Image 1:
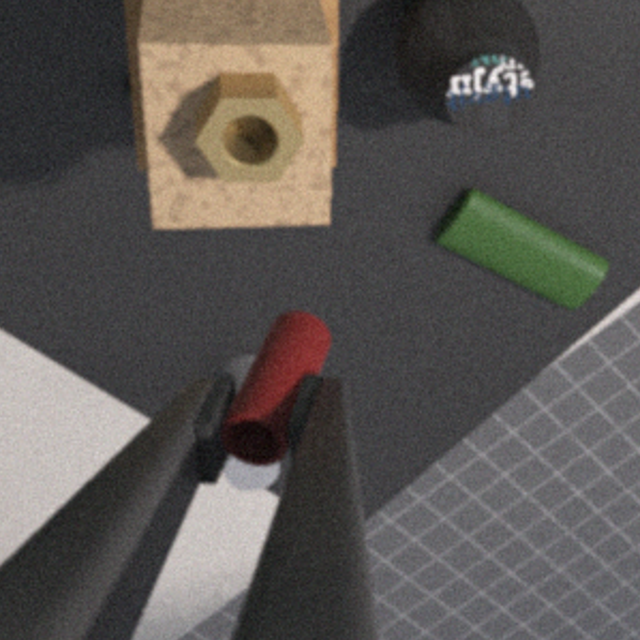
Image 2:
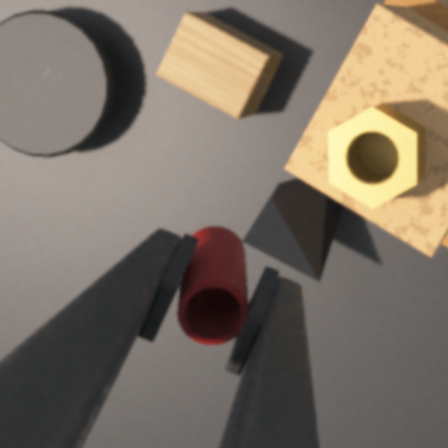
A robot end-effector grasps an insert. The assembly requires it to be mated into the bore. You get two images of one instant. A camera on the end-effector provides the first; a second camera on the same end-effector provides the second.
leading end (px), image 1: (300,336)
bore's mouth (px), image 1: (250,141)
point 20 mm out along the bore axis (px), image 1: (254,187)
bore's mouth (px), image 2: (372,158)
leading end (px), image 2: (214,255)
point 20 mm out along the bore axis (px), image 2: (353,169)
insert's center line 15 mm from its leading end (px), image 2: (213,291)
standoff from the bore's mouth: 82 mm
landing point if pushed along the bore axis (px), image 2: (336,179)
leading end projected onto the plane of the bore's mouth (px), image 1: (272,104)
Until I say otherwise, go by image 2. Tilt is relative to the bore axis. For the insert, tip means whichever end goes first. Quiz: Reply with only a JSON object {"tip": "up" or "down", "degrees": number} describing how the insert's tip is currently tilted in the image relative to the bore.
{"tip": "up", "degrees": 7}
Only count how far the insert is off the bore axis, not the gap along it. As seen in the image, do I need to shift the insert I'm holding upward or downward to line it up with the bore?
upward
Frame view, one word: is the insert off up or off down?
down
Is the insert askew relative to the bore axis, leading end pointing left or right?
left
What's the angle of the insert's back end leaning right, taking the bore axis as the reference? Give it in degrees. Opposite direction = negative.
18
